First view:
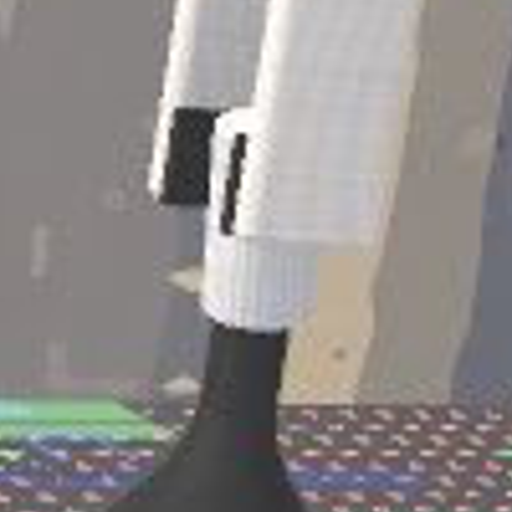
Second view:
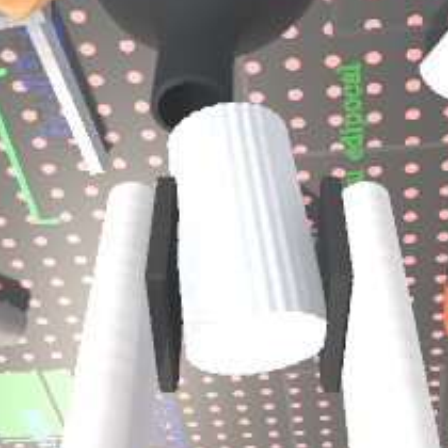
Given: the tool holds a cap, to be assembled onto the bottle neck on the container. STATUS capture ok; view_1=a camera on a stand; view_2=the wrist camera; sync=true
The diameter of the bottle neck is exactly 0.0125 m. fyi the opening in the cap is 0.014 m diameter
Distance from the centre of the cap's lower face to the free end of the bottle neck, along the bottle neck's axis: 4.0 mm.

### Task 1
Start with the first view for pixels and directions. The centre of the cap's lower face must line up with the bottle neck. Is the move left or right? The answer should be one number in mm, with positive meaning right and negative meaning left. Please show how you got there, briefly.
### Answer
Leading end at (257,307), bottle neck at (251,324)
Gap along the axis ≈ 4.0 mm
Pushed straight on, it lands at (253,332)
Its miss has a component of 3.1 px right
Scale that way ≈ 6.34 px/mm
Offset = 3.1 / 6.34 = 0.5 mm
So: -0.5
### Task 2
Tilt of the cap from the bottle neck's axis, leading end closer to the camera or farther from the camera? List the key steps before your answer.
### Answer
If it were straight, the cap would be seen about 79° from end-on
It's seen about 67° from end-on
Its rear end leans 79 - 67 = 12° closer to the camera, so its leading end points farther from the camera
So: farther
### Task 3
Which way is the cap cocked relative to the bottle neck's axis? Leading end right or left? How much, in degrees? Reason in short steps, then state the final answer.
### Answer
Leading end at (257,307)
10 mm back along its center line: (262,248)
If it were straight, that would be at (267,245)
The difference has a component of 5.0 px left
At about 6.43 px/mm, that's 5.0 / 6.43 = 0.8 mm
Its rear end leans asin(0.8 / 10) = 5° that way, so its leading end points right
So: right, 5°
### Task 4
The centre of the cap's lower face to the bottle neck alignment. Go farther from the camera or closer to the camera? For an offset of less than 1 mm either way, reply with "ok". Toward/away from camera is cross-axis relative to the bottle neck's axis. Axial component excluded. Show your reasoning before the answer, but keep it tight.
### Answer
The first view: leading end at (257,307), bottle neck at (251,324)
The second view: leading end at (227,140), bottle neck at (191,109)
Let g be the gap along the axis, d the offset away from the first view's camera, and s the offset to the right in the first view
s ≈ 0.5 mm
In the first view it looks 2.7 mm out along the axis: 0.98 g + 0.2 d = 2.7
In the second view it looks 5.7 mm across the axis (right is positive): -0.92 d + 0.39 s = 5.7
Solving: g = 4.0 mm, d = -6.0 mm
So: farther
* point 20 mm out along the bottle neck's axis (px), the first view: (272,200)
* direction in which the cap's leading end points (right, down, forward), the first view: [-0.06, 0.87, 0.48]
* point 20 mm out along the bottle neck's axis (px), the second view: (182,215)
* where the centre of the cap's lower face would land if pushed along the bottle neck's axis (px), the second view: (228,121)
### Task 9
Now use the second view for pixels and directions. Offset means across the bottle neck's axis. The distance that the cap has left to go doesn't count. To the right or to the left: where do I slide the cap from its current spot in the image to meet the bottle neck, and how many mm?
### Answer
To the left, 5.6 mm
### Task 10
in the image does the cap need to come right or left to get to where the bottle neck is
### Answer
left
